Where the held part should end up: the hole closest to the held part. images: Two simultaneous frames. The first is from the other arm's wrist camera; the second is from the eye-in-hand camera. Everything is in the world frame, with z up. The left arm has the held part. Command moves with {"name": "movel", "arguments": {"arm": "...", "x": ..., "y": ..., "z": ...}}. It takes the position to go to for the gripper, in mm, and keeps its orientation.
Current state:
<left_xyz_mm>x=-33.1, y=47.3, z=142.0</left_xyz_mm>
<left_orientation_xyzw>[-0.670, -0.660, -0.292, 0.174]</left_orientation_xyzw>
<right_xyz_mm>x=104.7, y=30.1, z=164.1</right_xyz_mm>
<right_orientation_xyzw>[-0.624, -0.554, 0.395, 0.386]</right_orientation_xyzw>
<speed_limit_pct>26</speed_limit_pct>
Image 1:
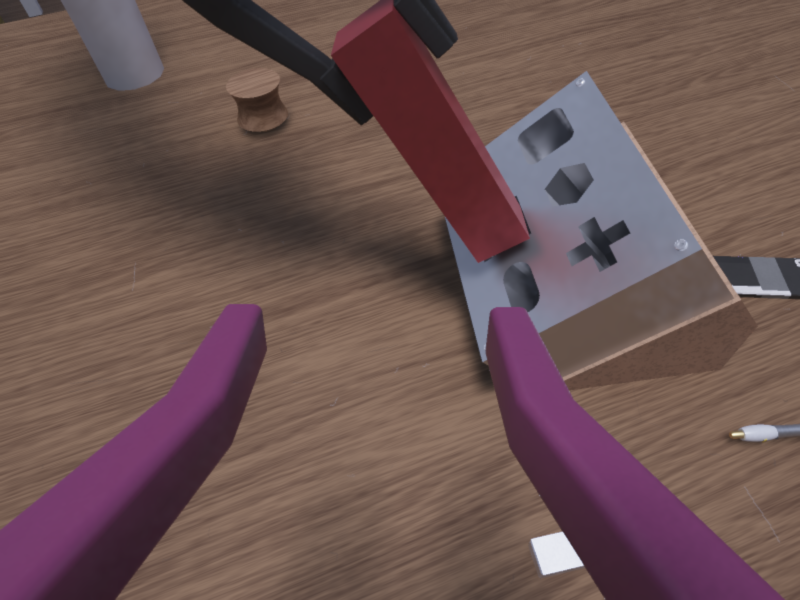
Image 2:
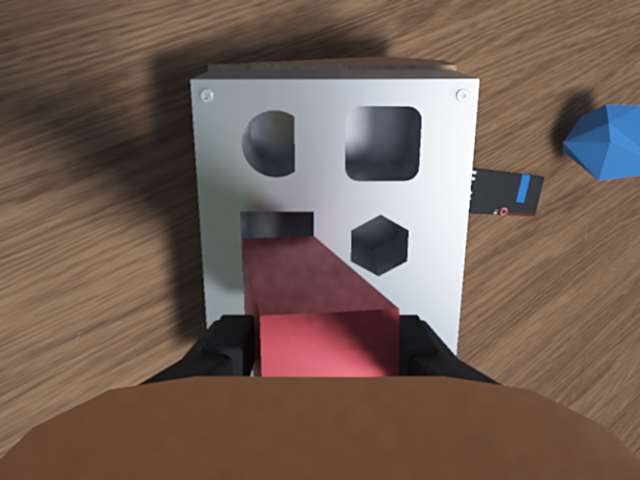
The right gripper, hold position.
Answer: {"name": "movel", "arguments": {"arm": "right", "x": 104.7, "y": 30.1, "z": 164.1}}
